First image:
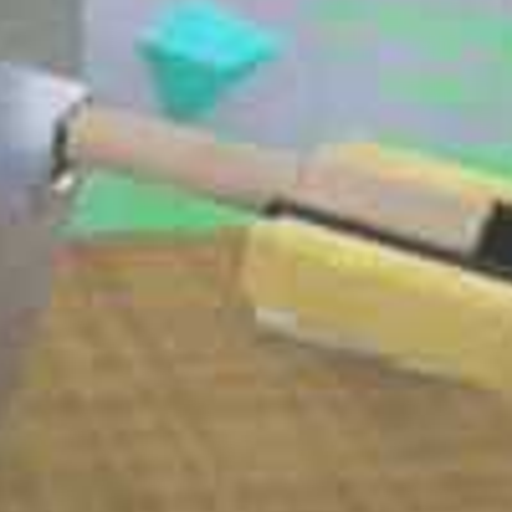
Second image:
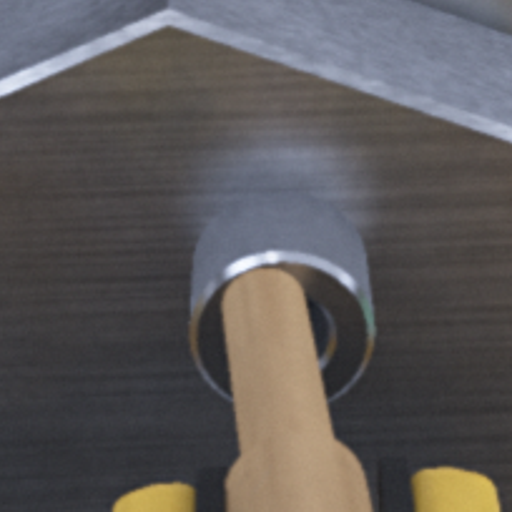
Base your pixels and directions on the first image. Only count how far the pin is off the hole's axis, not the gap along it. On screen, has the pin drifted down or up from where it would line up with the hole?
Up

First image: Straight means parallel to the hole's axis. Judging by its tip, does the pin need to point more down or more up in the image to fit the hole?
up

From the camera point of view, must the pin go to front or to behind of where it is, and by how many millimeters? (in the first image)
To behind, 2.1 mm

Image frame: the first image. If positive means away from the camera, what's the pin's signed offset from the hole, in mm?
-2.1 mm

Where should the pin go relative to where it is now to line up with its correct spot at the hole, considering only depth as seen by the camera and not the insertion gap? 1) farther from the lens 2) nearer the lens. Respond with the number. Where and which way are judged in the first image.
1

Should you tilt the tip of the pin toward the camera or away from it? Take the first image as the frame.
away
